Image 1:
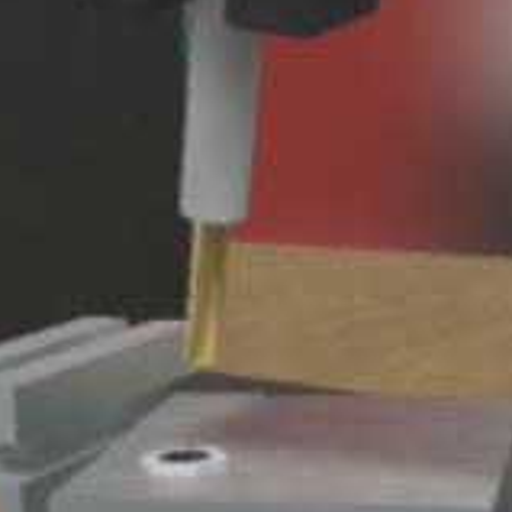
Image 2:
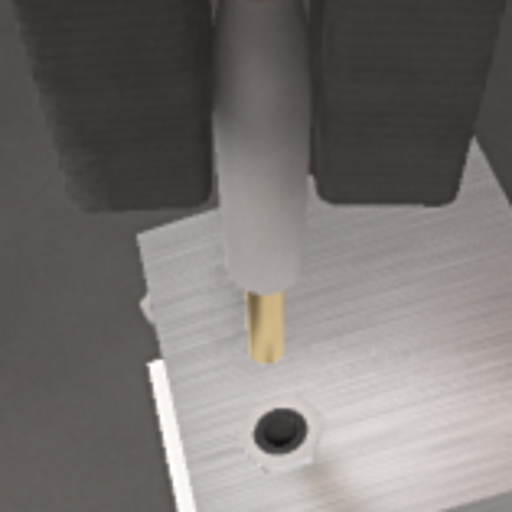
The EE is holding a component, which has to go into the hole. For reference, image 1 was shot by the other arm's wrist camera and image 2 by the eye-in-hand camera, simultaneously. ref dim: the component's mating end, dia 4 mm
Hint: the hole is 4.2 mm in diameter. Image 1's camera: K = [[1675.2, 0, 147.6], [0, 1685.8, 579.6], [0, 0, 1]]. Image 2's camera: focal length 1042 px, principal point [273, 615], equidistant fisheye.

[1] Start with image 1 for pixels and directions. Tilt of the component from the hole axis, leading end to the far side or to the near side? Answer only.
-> Far side
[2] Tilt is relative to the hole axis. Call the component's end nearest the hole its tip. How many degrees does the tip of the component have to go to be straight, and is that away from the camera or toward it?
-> 12°, toward the camera
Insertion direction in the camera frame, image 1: [0.06, 0.95, 0.31]
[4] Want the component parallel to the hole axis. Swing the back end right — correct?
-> No
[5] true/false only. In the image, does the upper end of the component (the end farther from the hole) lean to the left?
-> false
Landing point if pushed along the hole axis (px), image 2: [284, 399]
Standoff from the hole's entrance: 10.2 mm
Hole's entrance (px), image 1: [184, 456]
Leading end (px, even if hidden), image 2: [266, 349]
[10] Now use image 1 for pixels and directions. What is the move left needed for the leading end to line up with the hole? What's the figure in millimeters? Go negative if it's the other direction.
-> 2.5
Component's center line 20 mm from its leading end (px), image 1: [214, 194]
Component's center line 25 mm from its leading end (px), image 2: [264, 219]
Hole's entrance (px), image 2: [280, 431]
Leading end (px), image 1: [201, 362]
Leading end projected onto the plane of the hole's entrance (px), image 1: [205, 448]
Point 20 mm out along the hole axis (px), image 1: [175, 283]
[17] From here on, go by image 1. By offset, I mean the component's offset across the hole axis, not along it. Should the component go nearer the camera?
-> Yes
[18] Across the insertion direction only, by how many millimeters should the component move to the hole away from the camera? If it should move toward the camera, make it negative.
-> -3.7 mm
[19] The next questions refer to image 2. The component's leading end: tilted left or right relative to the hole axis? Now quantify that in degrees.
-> 9° left
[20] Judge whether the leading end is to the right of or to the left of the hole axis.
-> Right
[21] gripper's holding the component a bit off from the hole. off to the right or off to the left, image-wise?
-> to the right
